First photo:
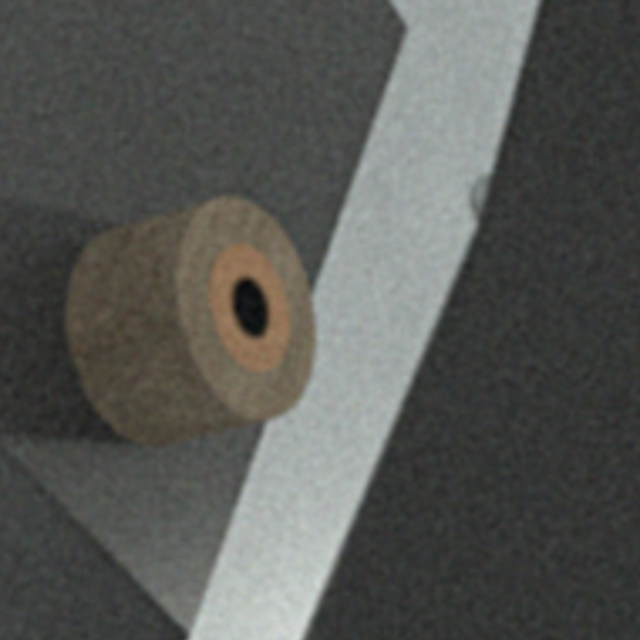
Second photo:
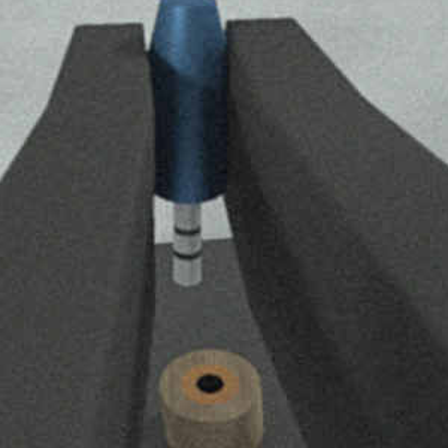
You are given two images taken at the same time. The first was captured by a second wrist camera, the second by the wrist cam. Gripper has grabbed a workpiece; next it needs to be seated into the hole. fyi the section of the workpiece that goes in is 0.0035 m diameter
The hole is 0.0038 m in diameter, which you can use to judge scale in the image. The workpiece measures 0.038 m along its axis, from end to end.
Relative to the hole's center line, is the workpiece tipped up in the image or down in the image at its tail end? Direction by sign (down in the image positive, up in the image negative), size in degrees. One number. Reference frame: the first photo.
2.1
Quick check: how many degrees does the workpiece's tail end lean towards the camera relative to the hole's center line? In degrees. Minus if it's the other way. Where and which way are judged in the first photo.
-4.8
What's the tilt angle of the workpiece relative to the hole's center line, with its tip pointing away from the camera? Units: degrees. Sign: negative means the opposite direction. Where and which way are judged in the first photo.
-4.8
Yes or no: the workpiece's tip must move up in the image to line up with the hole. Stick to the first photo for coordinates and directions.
No
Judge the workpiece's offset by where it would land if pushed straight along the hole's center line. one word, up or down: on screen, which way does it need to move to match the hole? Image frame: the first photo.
down
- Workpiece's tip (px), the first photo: (478, 207)
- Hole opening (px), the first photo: (250, 307)
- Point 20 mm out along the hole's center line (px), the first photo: (549, 227)
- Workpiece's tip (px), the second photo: (187, 281)
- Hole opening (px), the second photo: (209, 384)
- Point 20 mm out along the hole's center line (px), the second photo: (199, 261)
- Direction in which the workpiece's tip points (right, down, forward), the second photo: [0.05, 0.92, 0.38]
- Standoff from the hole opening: 16.1 mm
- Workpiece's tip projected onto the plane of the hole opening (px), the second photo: (196, 377)
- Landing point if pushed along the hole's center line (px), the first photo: (240, 272)
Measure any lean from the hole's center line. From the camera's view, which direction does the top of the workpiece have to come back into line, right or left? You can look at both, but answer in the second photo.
Left
